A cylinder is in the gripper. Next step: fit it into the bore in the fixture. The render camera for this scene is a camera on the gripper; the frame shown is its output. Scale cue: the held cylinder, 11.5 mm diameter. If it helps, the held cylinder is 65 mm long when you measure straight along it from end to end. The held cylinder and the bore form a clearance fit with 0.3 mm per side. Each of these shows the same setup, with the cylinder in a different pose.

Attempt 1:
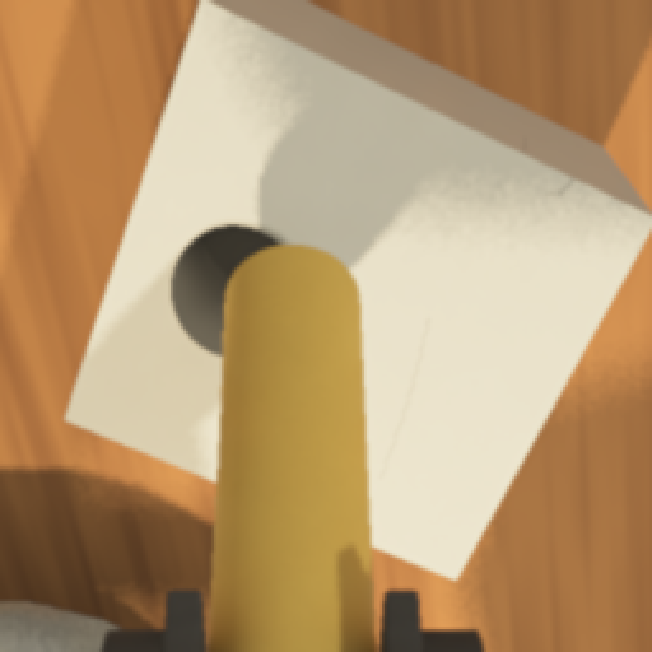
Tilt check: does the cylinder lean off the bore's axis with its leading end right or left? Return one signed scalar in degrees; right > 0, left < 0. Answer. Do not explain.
-8
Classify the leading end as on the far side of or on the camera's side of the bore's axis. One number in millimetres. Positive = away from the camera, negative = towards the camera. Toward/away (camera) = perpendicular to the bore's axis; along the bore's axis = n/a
-3.1
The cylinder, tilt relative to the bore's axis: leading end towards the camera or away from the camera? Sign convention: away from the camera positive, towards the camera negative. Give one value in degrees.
-20
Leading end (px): (292, 304)
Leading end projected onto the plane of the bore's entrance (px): (298, 274)
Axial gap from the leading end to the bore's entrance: 9.2 mm

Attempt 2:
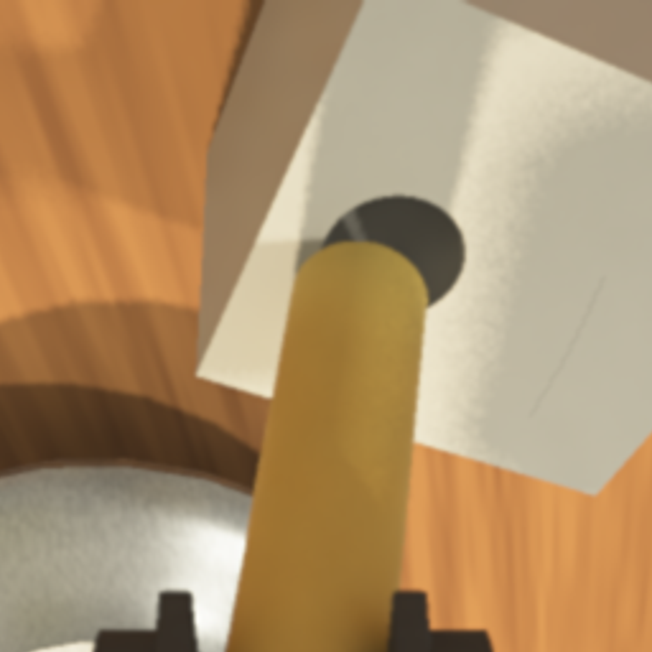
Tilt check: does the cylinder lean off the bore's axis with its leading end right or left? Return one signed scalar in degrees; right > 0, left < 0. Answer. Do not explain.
+7
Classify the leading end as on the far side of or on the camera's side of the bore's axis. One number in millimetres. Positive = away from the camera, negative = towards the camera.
+3.2
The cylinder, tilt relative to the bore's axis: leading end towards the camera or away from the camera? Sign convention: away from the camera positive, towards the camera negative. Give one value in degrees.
+3
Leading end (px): (358, 301)
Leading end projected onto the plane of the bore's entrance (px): (358, 294)
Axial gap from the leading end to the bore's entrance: 0.9 mm

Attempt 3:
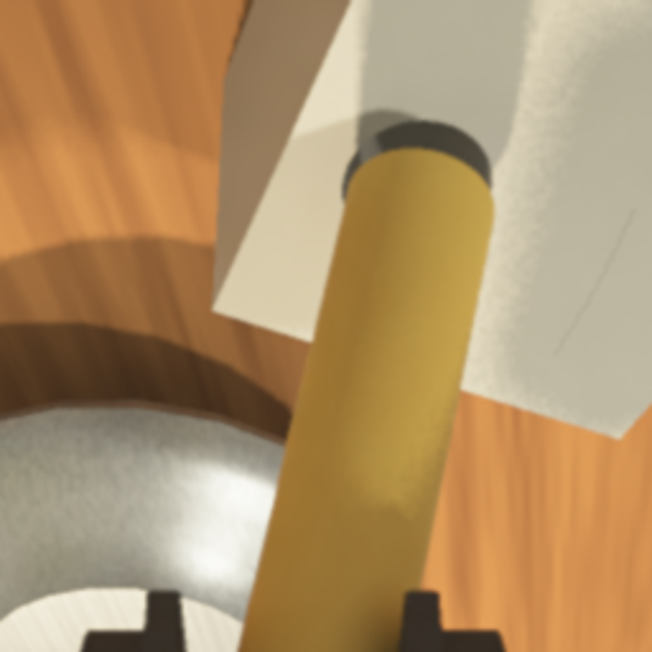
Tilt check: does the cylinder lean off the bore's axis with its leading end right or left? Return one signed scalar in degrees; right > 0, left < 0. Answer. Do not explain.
+13
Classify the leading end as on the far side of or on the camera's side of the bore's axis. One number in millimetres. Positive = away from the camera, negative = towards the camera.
-1.6
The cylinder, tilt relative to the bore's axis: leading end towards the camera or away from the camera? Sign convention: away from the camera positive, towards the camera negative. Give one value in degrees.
-9
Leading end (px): (420, 206)
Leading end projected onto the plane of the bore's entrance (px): (418, 170)
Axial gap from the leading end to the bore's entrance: 4.2 mm

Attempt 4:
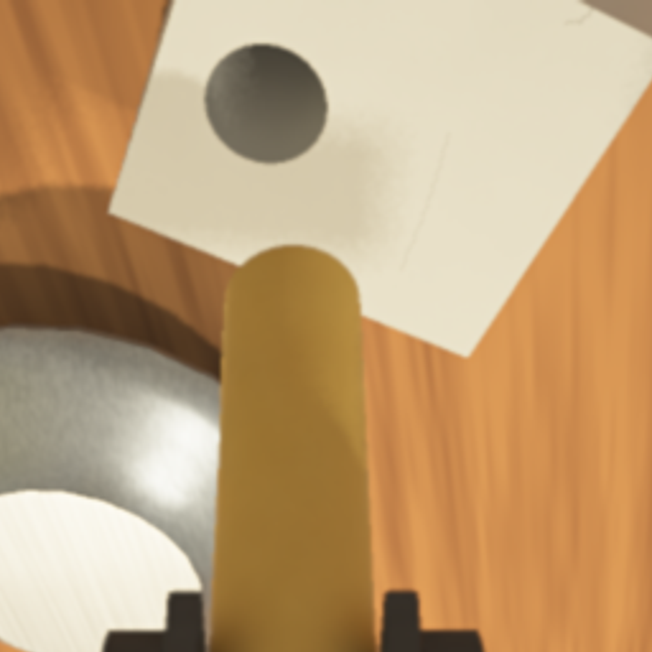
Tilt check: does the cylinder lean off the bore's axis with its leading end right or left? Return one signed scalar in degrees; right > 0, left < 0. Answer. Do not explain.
-5
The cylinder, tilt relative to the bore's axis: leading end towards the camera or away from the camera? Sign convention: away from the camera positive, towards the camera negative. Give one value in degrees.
+2
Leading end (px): (292, 304)
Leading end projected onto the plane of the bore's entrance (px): (321, 113)
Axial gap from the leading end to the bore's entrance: 28.4 mm

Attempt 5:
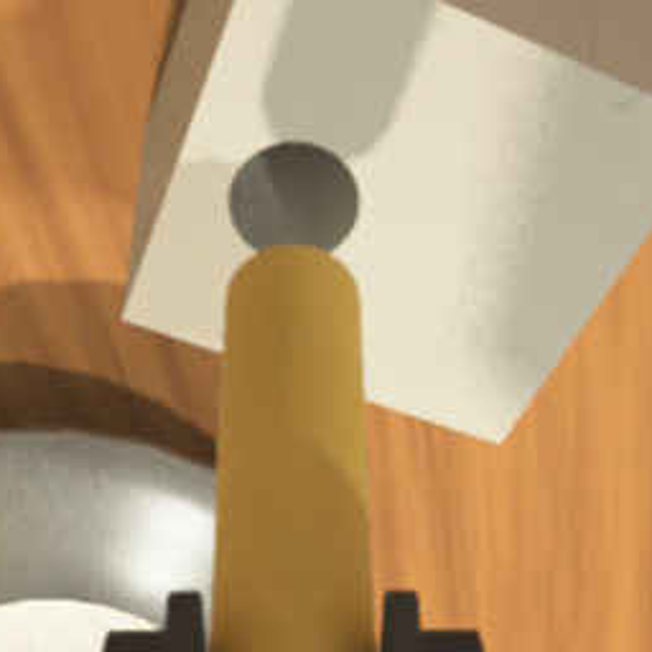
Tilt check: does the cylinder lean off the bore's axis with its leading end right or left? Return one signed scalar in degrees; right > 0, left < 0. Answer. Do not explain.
0
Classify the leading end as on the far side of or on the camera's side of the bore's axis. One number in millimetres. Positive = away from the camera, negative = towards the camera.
+0.2
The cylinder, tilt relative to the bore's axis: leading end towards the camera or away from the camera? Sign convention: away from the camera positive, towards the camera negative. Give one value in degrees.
0
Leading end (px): (292, 304)
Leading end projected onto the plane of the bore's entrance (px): (293, 206)
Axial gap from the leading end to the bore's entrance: 14.1 mm

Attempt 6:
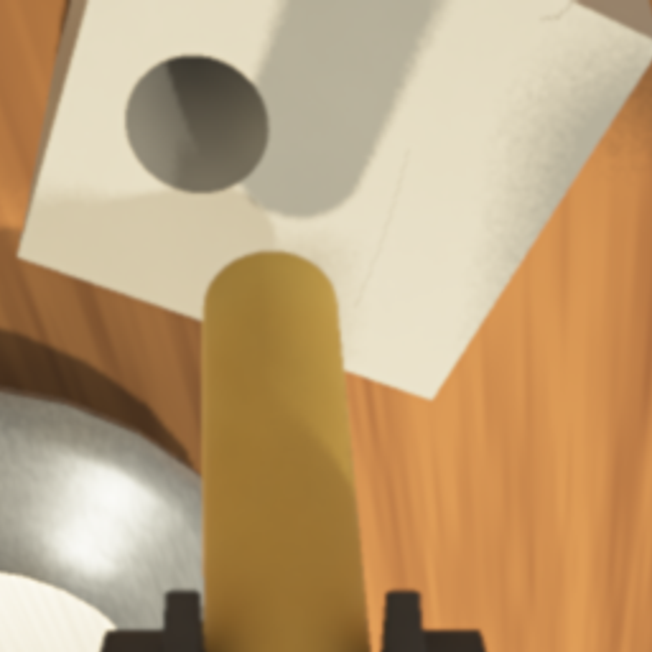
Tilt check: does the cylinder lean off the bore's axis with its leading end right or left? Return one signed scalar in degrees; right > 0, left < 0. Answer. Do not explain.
-2
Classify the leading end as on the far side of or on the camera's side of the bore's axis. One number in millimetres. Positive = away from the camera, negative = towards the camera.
+9.5
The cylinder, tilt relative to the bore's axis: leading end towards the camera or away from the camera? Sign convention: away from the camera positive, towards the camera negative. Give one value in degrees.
+1
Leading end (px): (270, 310)
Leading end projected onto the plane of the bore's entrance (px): (271, 234)
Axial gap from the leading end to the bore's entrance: 10.7 mm

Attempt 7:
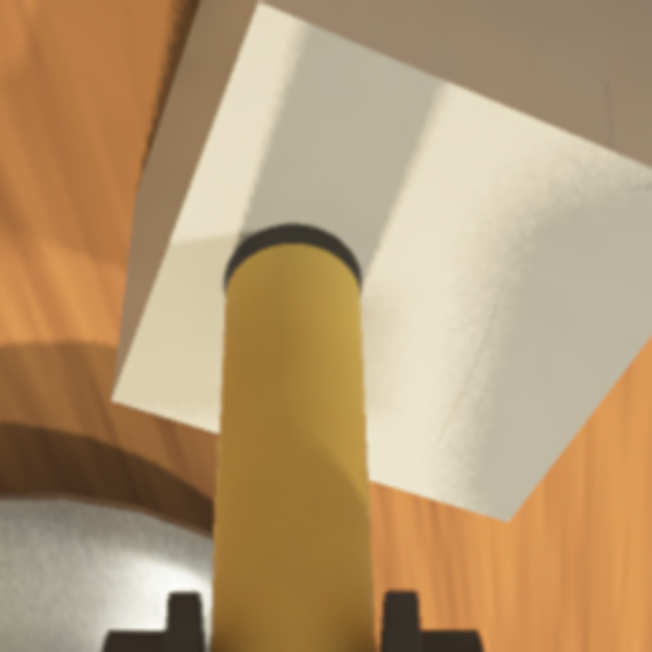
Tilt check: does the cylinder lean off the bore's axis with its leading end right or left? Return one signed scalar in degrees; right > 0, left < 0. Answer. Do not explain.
0
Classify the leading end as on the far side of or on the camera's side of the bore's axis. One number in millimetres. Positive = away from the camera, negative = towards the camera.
0.0
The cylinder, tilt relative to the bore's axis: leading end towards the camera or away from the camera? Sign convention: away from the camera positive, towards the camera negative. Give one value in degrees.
0
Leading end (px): (292, 304)
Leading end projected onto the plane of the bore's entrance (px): (292, 286)
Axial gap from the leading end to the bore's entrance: 2.5 mm

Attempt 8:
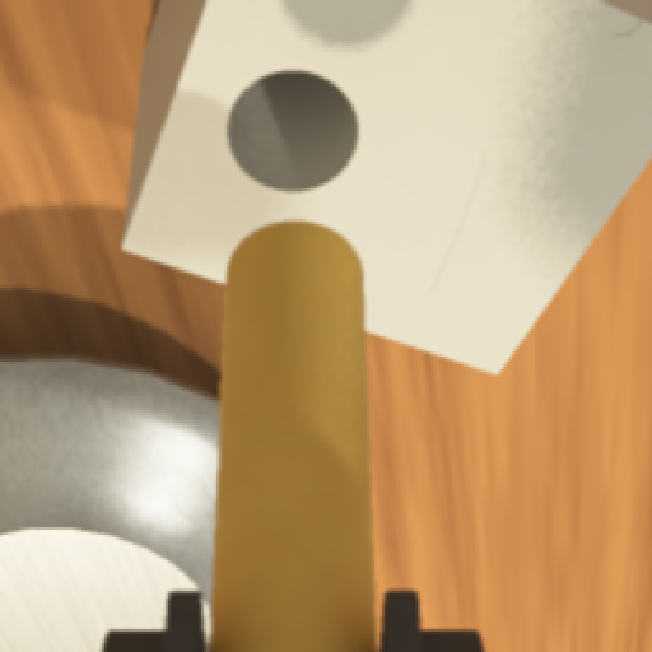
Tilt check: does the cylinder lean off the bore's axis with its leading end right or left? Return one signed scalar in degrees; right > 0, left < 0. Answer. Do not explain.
0
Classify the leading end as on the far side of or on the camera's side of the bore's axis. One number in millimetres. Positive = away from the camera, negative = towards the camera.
0.0
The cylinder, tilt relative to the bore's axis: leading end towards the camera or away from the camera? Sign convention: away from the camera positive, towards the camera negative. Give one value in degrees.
0
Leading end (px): (294, 279)
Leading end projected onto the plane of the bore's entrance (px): (295, 133)
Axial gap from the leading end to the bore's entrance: 19.7 mm
